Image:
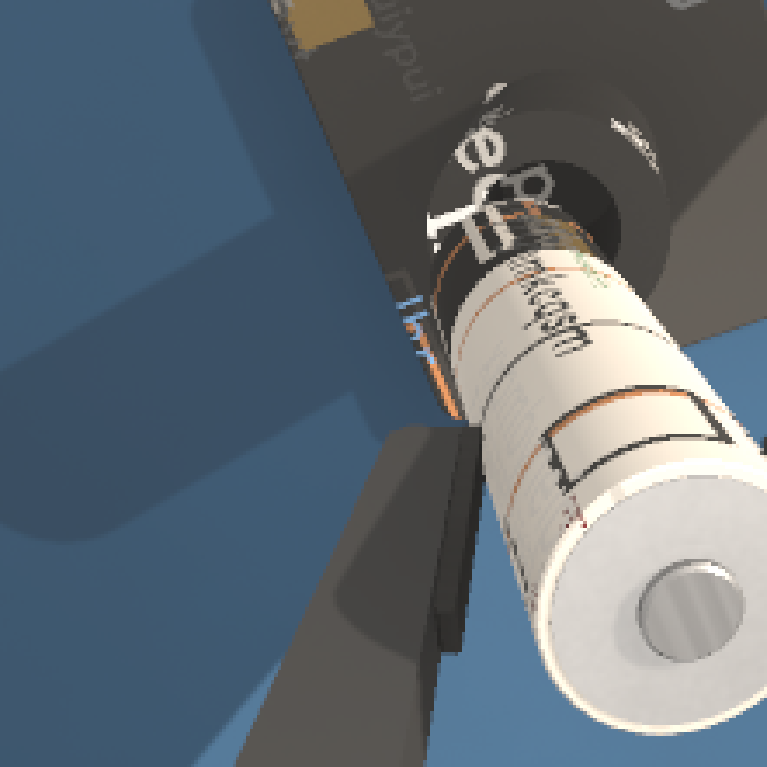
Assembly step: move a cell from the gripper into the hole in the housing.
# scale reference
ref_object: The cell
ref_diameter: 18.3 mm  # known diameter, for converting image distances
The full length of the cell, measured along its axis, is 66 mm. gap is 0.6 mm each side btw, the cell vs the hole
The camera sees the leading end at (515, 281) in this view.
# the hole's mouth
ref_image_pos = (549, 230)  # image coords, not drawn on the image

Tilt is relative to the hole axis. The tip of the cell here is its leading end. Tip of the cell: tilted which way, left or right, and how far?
13° to the left
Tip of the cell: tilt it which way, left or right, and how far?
13° to the right
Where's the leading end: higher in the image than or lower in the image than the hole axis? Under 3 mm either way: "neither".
higher
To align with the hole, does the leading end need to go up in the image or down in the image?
down
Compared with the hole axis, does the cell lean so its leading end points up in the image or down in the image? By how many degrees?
up, 1°
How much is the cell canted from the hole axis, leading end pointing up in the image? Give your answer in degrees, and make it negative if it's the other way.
1
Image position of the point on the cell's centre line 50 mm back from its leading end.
(627, 491)
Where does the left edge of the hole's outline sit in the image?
(477, 231)
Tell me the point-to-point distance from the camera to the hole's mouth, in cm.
17.5 cm
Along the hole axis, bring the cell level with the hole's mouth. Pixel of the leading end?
(534, 203)
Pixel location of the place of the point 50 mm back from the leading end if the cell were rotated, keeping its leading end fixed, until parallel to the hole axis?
(465, 484)
